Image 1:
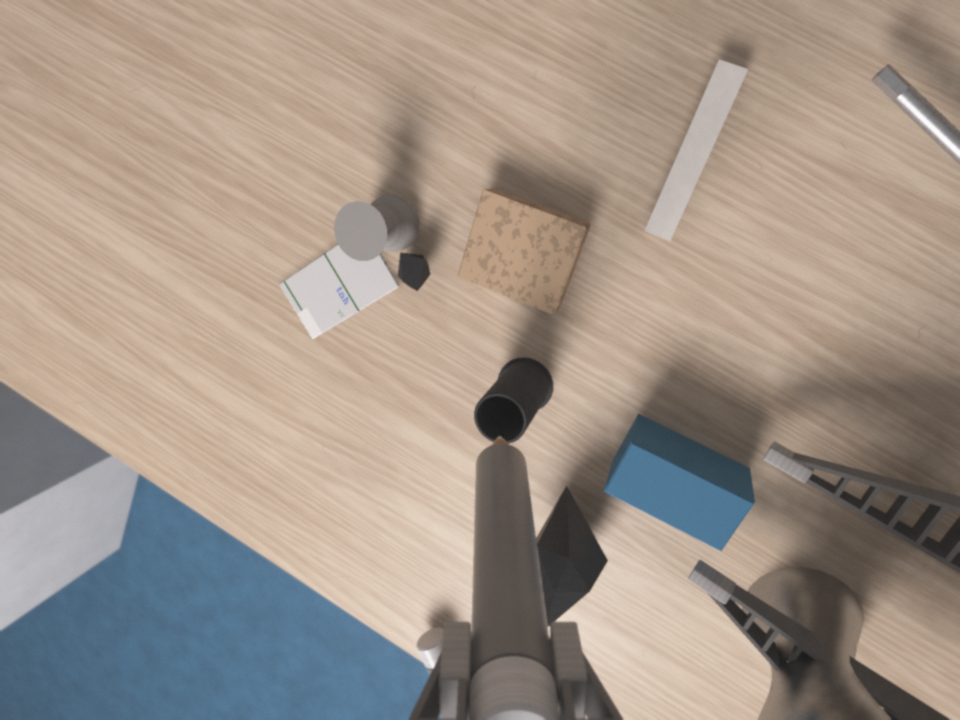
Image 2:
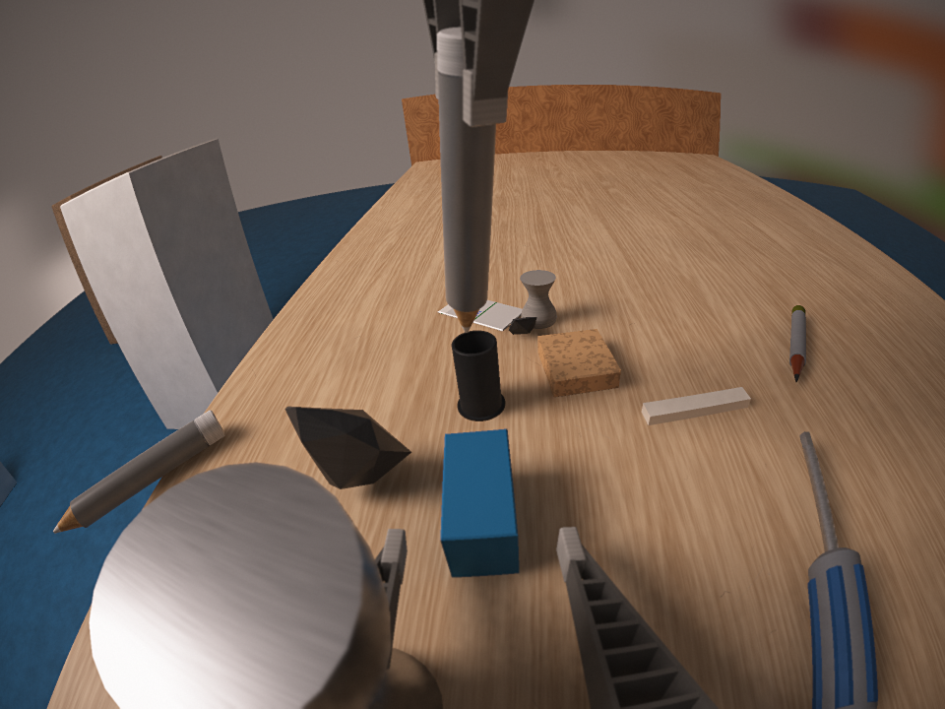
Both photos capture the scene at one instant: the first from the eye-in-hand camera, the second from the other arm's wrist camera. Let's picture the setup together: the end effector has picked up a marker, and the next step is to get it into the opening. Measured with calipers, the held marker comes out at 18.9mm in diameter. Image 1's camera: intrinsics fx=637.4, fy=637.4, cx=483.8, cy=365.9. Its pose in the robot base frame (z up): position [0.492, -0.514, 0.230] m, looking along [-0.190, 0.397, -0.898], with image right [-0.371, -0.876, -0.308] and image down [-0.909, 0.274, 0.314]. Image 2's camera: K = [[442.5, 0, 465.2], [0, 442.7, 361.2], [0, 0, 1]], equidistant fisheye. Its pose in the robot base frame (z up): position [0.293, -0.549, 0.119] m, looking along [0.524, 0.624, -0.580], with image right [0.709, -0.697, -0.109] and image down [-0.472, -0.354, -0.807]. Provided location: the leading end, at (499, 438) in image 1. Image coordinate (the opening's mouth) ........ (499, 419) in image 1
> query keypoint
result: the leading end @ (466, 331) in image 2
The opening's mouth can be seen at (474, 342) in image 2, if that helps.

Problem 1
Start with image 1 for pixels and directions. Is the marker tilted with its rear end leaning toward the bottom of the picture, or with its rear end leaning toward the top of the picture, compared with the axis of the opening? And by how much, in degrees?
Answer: 0.3° down
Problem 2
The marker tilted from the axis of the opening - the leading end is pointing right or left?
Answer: Left
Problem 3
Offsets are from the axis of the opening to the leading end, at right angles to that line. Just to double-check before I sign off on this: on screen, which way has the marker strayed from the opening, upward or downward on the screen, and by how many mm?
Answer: Downward, 4.2 mm
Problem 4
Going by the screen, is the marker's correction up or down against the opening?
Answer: The correction is up on the screen.
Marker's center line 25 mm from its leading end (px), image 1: (501, 468)
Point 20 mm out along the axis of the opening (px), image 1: (485, 439)
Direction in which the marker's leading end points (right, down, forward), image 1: [0.00, -0.33, 0.94]
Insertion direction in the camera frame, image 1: [0.31, -0.31, 0.90]
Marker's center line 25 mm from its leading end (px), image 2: (466, 294)
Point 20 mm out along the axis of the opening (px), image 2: (469, 307)
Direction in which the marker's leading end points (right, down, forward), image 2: [0.00, 0.61, 0.79]
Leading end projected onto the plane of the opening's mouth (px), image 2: (468, 347)
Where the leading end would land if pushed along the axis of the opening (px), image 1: (506, 429)
